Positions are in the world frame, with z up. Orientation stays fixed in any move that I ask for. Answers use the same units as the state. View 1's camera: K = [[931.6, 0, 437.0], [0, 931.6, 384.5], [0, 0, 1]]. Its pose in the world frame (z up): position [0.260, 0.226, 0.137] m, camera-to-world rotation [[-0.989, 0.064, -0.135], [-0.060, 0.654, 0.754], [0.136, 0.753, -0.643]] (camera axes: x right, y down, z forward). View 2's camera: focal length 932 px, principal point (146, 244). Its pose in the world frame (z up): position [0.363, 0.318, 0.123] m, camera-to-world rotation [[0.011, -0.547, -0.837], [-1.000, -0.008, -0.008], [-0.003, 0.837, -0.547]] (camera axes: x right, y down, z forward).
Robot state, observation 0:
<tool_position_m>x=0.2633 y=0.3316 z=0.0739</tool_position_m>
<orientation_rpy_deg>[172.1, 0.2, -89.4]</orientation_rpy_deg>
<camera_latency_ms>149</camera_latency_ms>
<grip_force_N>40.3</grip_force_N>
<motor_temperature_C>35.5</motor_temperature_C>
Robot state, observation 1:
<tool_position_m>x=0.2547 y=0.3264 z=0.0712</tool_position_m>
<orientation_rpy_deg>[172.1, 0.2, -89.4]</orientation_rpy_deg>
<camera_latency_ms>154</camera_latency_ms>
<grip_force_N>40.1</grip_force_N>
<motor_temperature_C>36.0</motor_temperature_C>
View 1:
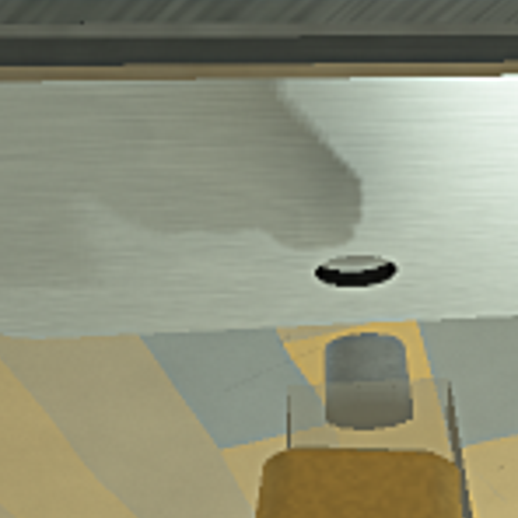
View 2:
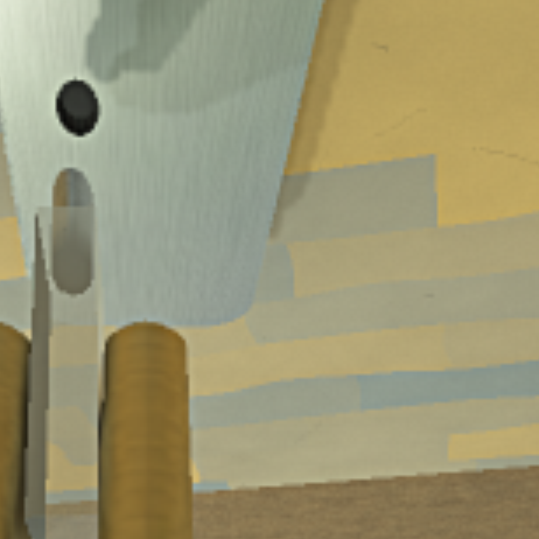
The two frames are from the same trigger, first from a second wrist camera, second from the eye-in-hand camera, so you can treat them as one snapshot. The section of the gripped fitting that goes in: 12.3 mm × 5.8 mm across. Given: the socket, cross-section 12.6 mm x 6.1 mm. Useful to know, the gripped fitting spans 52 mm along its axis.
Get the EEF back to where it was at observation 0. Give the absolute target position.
x=0.2633 y=0.3316 z=0.0739

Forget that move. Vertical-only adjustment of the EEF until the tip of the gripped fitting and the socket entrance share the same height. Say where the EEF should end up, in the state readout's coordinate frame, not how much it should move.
x=0.2547 y=0.3264 z=0.0547

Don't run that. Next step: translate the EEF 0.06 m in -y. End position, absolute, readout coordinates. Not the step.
x=0.2547 y=0.2664 z=0.0712
